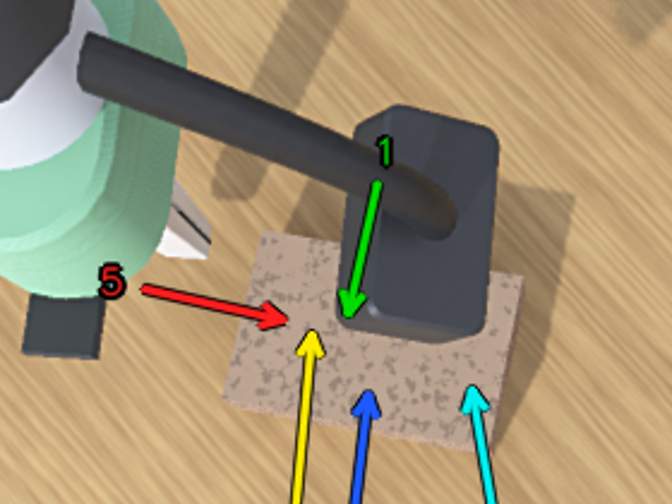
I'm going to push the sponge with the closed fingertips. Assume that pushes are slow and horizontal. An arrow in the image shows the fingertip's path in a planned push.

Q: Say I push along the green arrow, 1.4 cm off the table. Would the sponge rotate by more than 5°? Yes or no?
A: Yes
